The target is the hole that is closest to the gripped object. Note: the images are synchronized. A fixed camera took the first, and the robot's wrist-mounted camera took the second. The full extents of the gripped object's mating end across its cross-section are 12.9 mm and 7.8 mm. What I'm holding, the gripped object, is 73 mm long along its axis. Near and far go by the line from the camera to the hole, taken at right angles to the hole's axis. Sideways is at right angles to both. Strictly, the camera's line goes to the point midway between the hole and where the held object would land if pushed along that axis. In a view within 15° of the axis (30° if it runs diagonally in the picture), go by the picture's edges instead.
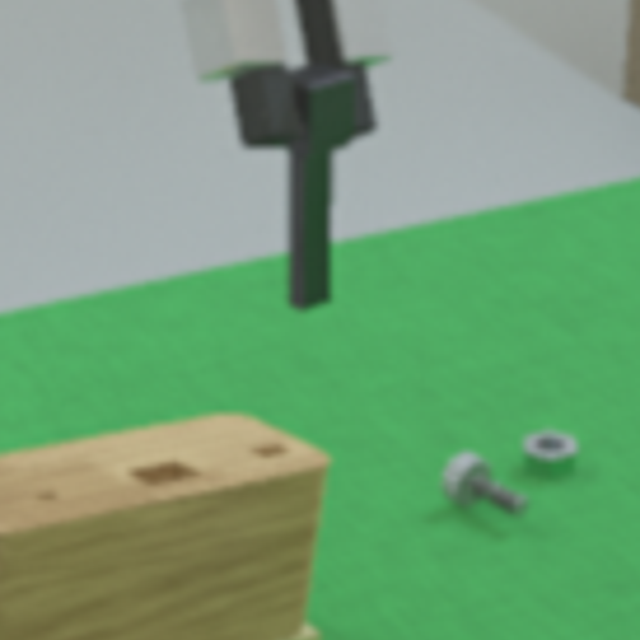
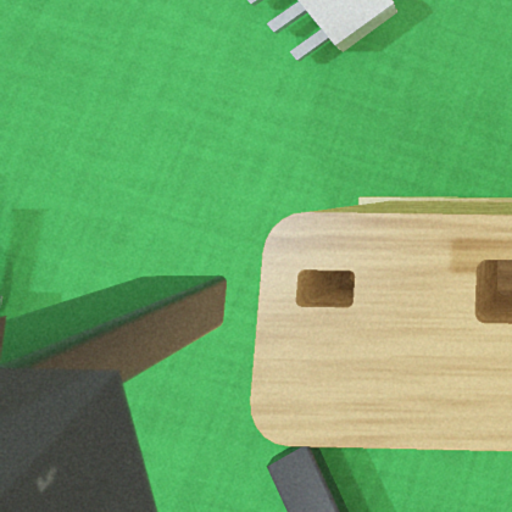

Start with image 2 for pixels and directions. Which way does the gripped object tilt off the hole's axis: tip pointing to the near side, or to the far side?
Far side
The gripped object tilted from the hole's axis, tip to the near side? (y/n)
No
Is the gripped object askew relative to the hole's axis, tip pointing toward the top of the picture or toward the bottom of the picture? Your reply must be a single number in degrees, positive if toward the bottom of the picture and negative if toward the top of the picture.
-4
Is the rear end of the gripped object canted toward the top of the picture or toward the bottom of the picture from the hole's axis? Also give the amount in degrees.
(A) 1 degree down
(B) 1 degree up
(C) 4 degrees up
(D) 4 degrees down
D
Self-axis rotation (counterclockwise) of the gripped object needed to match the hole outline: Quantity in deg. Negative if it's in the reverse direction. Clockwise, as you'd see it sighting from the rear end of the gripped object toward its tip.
0
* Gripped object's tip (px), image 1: [309, 303]
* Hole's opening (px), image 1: [271, 451]
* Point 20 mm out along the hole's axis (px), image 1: [279, 393]
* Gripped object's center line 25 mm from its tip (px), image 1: [310, 228]
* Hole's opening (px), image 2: [325, 288]
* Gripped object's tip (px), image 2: [179, 302]
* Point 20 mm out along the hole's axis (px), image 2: [283, 306]
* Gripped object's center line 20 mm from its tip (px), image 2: [102, 335]
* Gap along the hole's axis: 52.1 mm
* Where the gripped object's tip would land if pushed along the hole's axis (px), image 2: [323, 257]
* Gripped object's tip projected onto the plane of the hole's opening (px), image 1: [288, 457]
